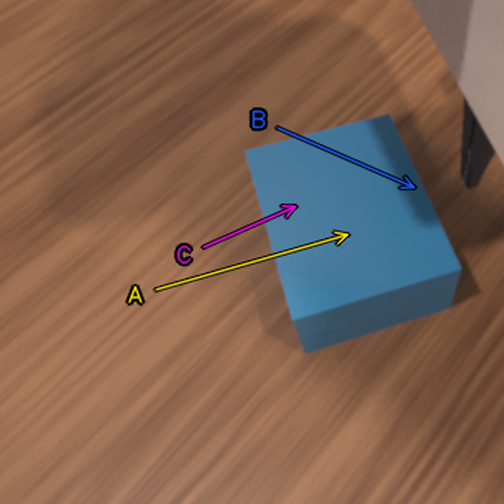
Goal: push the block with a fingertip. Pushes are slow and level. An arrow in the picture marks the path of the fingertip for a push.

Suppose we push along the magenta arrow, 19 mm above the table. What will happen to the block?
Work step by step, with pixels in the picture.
The push goes from (203, 247) to (295, 206).
In the picture, it goes mostly right.
The center of mass is at (348, 230). Projected to the push's height, it's at (347, 226).
The push's line passes above the center of mass.
Pushing right, above the center of mass, turns it clockwise.
Answer: It slides, and turns clockwise by about 10° (seen from above).
